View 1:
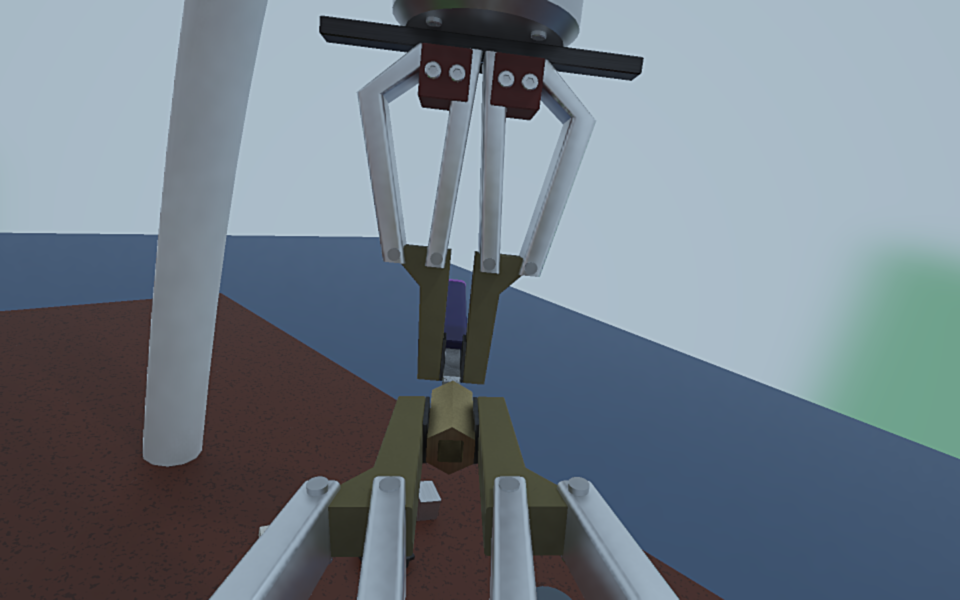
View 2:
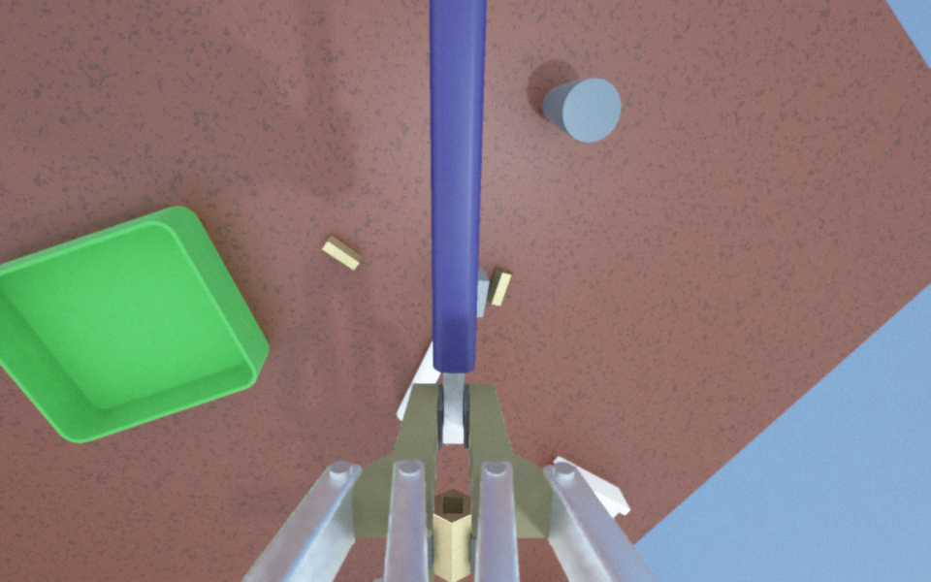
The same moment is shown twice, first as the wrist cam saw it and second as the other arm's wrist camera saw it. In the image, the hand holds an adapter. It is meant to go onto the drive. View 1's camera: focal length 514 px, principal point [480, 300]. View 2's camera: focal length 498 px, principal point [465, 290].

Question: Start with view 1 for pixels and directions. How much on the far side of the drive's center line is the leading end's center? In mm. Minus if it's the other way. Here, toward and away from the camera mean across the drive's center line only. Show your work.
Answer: View 1: leading end at [451, 400], drive at [450, 386]
View 2: leading end at [452, 505], drive at [453, 440]
Let g be the gap along the axis, d the offset away from view 1's camera, and s the offset to the right in view 1
s ≈ 0.4 mm
In view 1 it looks 4.6 mm out along the axis: 0.44 g + 0.9 d = 4.6
In view 2 it looks 20.3 mm out along the axis: 0.76 g - 0.65 d + 0.04 s = 20.3
Solving: g = 21.9 mm, d = -5.6 mm
So: -5.6

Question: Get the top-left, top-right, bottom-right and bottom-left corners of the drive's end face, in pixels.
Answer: [444, 379], [458, 380], [457, 393], [443, 392]

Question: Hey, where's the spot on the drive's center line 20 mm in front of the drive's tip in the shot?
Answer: [449, 414]

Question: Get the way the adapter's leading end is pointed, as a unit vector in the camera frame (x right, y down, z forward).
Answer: [-0.04, -0.29, 0.96]

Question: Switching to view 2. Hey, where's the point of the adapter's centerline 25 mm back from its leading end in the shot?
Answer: [452, 558]

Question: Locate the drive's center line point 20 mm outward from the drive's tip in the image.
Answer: [452, 487]

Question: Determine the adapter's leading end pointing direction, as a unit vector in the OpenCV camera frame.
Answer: [0.01, -0.91, -0.41]

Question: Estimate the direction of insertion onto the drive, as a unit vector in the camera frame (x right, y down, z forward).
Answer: [0.02, -0.91, -0.41]

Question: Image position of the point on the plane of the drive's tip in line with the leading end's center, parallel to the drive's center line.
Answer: [453, 452]

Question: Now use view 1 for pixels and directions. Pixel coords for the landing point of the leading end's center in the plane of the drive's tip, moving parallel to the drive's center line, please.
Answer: [452, 371]
